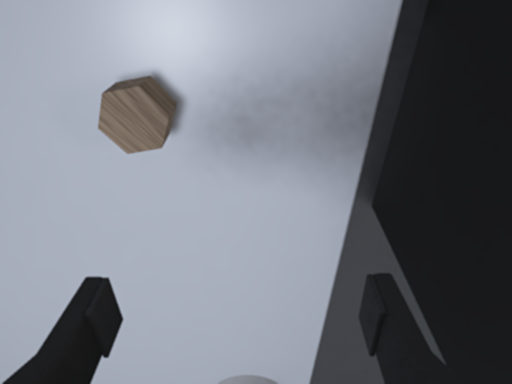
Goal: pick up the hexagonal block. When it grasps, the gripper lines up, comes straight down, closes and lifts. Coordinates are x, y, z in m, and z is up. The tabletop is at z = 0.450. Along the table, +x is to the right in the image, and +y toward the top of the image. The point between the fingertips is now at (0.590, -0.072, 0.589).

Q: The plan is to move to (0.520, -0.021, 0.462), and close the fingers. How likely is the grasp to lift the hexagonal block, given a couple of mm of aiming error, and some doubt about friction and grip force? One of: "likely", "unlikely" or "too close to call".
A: too close to call
